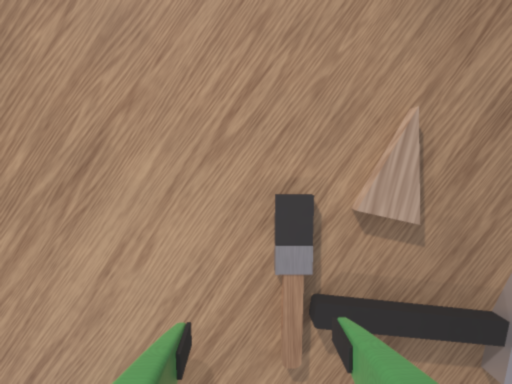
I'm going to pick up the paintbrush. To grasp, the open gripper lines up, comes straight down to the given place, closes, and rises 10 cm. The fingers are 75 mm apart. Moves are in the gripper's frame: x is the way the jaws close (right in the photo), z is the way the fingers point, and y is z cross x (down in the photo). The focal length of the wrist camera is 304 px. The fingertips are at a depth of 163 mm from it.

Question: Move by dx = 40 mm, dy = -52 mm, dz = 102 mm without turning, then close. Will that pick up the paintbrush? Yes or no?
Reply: No
